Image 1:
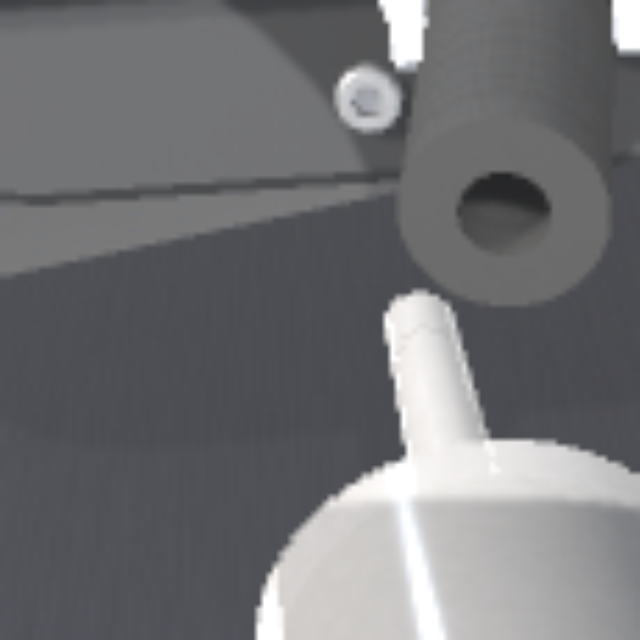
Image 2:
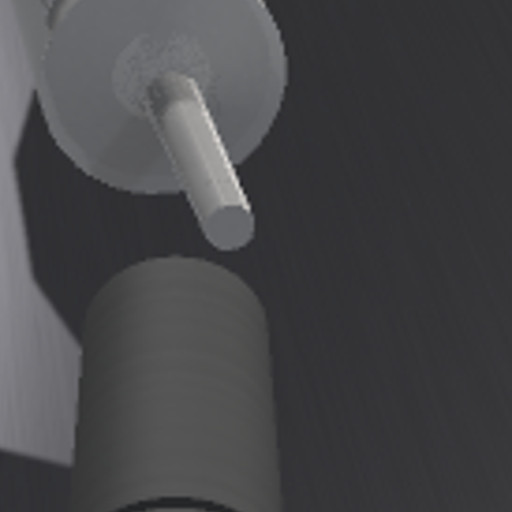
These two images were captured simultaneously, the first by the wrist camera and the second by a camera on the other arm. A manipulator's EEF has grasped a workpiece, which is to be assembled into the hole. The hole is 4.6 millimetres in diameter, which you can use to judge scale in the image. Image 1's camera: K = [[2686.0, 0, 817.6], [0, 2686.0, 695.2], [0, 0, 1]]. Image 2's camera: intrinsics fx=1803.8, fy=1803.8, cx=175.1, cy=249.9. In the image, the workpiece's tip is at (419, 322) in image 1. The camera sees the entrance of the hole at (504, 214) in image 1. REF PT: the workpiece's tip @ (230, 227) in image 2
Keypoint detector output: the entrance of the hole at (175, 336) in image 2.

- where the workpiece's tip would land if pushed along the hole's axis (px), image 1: (434, 205)
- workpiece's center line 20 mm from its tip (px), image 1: (479, 585)
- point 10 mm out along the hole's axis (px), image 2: (175, 245)
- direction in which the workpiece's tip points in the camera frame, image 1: [-0.23, -0.63, 0.74]
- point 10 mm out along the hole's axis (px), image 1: (495, 320)
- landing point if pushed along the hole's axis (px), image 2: (235, 325)
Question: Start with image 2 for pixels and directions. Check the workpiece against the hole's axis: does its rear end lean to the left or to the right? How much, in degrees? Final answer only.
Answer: left, 10°
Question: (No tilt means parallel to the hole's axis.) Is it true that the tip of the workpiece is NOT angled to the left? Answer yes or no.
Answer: yes
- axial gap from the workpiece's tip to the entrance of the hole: 10.9 mm
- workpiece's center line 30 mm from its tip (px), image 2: (147, 45)
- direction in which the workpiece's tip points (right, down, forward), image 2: [0.18, 0.47, -0.86]
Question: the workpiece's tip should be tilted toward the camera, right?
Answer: no
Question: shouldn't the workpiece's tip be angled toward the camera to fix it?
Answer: no
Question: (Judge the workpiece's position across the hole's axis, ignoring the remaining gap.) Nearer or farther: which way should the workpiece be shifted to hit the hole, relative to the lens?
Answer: Farther
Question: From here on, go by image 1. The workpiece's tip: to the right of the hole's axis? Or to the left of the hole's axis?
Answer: left
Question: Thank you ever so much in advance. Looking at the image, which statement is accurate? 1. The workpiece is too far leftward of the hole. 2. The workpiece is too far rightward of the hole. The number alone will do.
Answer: 1
